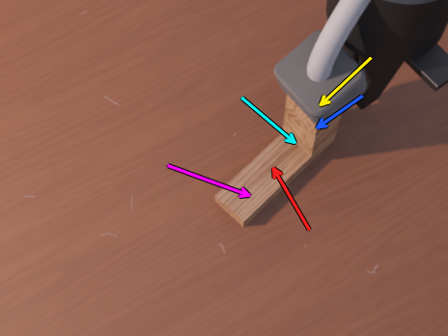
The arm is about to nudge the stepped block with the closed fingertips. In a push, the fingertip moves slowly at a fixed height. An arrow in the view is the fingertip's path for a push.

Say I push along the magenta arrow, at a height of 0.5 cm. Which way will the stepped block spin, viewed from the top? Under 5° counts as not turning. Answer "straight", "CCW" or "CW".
CCW
